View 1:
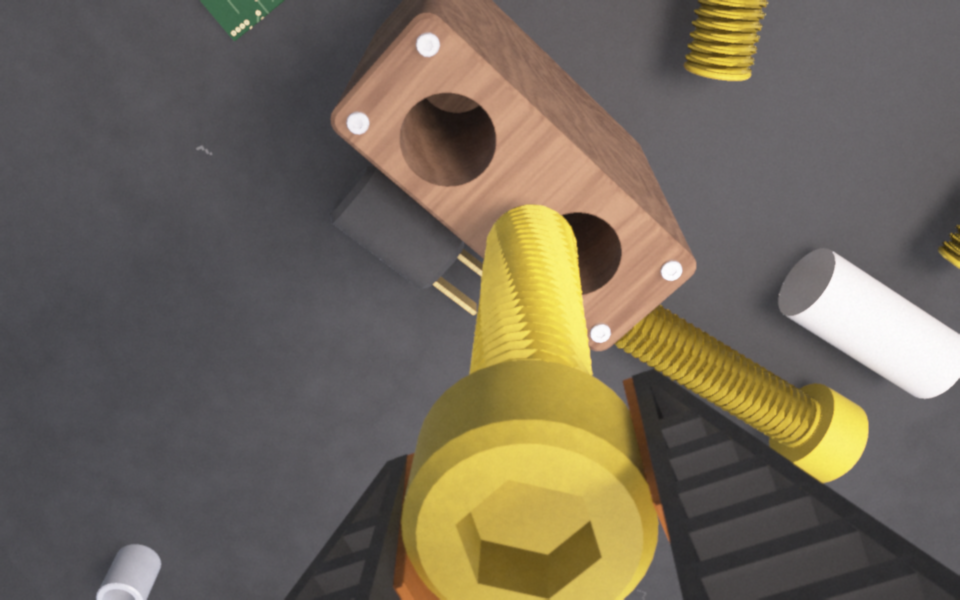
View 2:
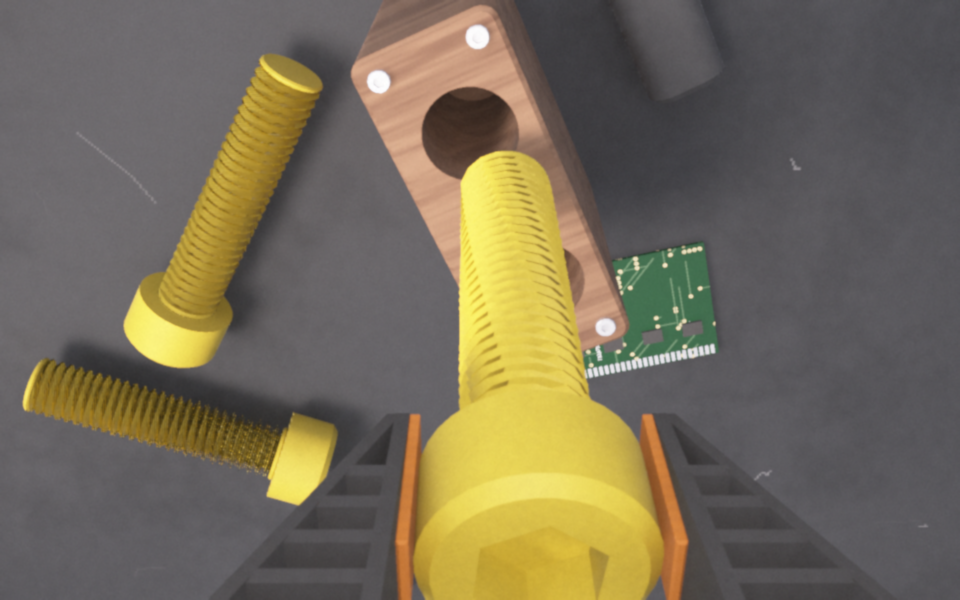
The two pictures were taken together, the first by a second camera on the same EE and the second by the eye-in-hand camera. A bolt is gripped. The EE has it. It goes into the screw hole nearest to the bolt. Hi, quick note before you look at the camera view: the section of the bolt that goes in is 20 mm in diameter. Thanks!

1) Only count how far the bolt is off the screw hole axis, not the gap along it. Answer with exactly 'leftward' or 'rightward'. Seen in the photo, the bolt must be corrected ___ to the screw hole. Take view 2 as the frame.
leftward

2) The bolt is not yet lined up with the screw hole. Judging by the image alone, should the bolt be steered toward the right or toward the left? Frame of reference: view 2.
Toward the left

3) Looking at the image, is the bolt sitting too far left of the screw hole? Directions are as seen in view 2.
No

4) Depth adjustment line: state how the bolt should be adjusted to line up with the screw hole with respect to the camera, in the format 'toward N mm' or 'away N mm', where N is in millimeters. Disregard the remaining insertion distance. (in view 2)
toward 10.0 mm

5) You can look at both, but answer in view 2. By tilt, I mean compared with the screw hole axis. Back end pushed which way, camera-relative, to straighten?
Toward the camera.
